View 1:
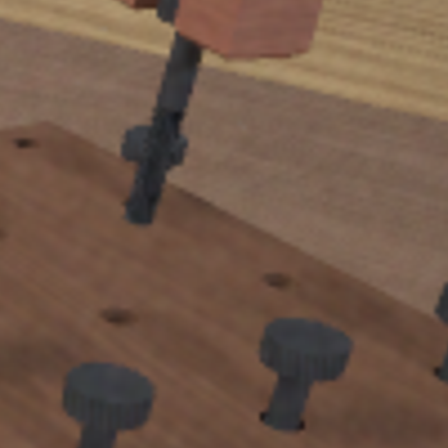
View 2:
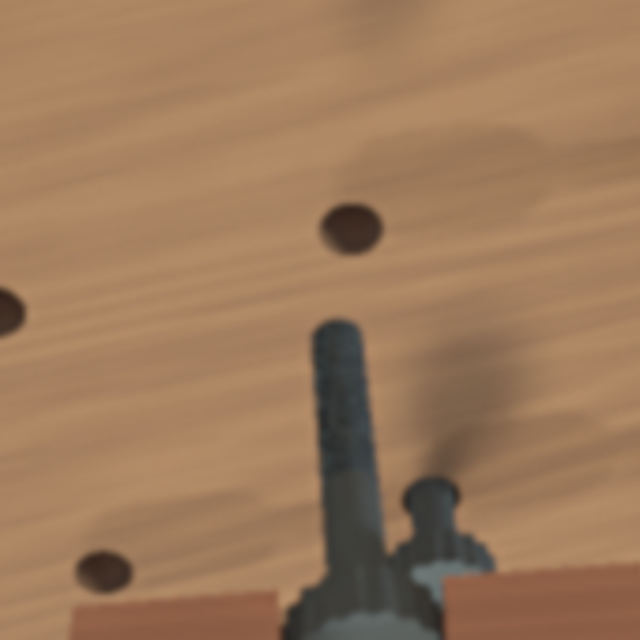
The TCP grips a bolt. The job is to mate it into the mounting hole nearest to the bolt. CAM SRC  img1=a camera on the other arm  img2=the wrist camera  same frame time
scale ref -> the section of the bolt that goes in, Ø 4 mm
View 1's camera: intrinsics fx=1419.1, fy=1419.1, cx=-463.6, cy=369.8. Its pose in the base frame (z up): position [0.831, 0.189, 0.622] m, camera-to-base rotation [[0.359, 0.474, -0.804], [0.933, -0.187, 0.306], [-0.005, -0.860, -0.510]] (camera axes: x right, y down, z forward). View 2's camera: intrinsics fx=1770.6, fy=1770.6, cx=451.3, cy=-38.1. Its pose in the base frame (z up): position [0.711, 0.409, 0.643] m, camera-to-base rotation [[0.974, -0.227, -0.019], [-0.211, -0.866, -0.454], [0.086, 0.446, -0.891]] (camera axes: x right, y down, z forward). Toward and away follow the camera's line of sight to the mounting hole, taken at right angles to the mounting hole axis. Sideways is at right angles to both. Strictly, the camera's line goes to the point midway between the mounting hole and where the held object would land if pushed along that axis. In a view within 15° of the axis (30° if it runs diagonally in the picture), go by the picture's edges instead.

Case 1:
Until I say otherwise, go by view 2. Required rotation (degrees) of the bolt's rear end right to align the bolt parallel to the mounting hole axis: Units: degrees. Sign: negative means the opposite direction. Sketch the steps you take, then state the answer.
Tip at (336, 338)
20 mm back along its center line: (354, 532)
If it were straight, that would be at (345, 543)
The difference has a component of 8.8 px right
At about 16.15 px/mm, that's 8.8 / 16.15 = 0.5 mm
Its rear end leans asin(0.5 / 20) = 1° that way, so its tip points left
=> -1

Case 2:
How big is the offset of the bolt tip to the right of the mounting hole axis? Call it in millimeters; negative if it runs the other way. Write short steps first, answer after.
Tip at (336, 338), mounting hole at (351, 229)
Gap along the axis ≈ 14.1 mm
Pushed straight in, it lands at (331, 226)
Its miss has a component of 19.4 px left
Scale that way ≈ 12.62 px/mm
Offset = 19.4 / 12.62 = 1.5 mm
=> -1.5

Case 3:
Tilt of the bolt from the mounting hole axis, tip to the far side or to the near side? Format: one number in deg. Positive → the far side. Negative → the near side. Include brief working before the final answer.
If it were straight, the bolt would be seen about 39° from end-on
It's seen about 36° from end-on
Its rear end leans 39 - 36 = 3° to the near side, so its tip points to the far side
=> +3

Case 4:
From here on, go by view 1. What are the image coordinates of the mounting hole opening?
(119, 316)

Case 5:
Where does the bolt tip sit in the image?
(138, 220)

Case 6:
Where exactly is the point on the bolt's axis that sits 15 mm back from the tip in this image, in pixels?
(168, 116)

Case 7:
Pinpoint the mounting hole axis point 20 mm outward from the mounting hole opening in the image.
(150, 184)

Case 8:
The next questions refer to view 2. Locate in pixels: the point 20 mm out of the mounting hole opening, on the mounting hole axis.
(361, 397)

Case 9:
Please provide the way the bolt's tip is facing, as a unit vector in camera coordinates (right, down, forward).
[-0.11, -0.41, 0.91]

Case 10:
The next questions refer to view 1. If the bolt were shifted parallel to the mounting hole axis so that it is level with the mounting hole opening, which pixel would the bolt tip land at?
(117, 310)

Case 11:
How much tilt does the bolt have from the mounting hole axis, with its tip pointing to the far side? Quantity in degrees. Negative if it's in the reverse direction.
0

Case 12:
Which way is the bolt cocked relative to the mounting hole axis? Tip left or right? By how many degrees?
left, 3°

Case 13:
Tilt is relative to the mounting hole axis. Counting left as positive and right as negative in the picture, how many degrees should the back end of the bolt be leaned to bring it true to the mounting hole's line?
3°
